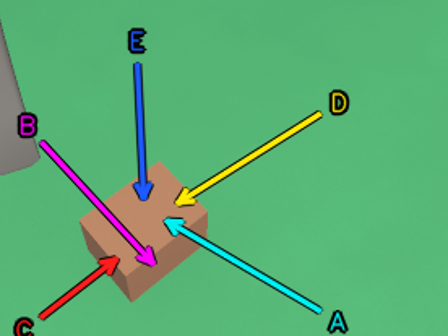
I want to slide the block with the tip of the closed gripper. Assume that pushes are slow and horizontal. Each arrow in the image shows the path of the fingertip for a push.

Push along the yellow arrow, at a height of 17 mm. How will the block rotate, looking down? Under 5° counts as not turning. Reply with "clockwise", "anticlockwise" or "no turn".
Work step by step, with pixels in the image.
The push goes from [319, 114] to [178, 202].
In the image, it goes mostly left.
The center of mass is at [145, 231]. Projected to the push's height, it's at [144, 223].
The push's line passes through the center of mass.
Pushing left, through the center of mass, slides it with almost no turn.
Answer: no turn
